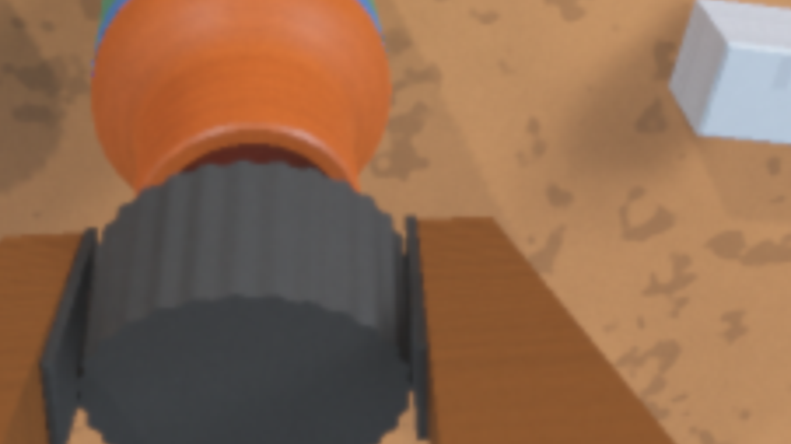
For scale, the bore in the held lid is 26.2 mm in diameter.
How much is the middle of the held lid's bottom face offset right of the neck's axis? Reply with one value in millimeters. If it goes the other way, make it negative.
0.2
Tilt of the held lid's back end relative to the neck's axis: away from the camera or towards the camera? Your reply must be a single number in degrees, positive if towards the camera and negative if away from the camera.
-15
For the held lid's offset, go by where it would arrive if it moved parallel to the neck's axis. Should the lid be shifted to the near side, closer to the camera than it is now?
No
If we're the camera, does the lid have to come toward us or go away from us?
away from us
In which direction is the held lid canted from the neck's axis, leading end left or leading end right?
Right
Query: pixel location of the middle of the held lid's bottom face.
[253, 264]
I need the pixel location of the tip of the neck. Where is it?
[249, 222]
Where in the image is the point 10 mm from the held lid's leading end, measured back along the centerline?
[249, 350]
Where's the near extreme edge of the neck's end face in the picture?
[245, 129]
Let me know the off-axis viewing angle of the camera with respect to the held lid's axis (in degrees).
52°
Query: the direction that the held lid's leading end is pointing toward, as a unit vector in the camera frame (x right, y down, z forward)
[-0.08, -0.65, 0.76]
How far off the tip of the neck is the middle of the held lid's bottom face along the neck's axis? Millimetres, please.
12.3 mm
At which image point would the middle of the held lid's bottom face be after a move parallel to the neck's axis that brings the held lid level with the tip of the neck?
[250, 194]
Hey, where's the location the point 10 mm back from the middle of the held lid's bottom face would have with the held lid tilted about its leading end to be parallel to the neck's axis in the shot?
[256, 330]
